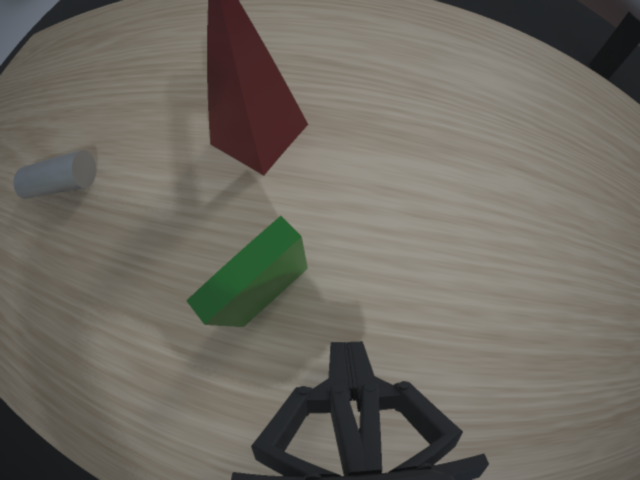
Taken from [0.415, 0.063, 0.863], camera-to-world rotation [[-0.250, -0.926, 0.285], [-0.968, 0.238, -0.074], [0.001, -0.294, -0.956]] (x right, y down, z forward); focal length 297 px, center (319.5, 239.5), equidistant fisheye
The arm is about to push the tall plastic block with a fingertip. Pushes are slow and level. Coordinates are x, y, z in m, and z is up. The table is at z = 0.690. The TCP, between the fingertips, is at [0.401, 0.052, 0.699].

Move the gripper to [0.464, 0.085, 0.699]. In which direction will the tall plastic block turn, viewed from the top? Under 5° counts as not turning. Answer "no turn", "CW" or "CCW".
CCW
